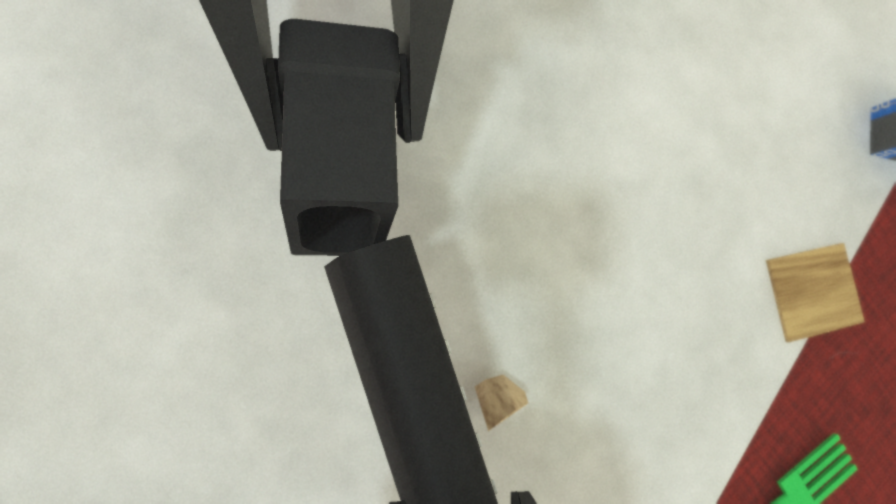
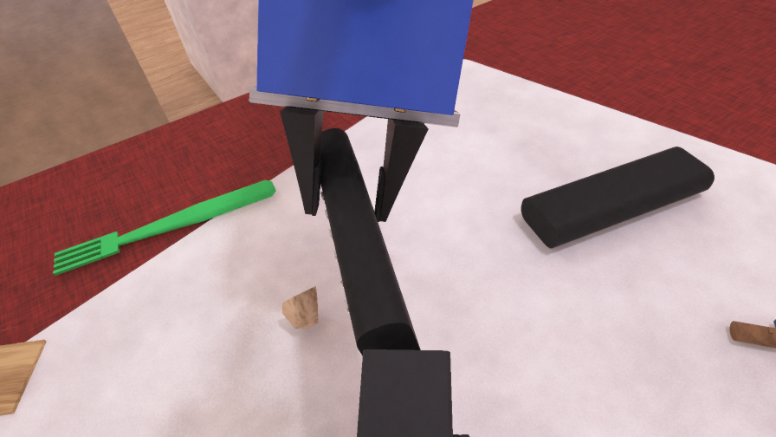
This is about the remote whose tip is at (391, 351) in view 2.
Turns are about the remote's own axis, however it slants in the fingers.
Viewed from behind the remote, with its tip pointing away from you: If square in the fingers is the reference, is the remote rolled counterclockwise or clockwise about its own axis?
Clockwise
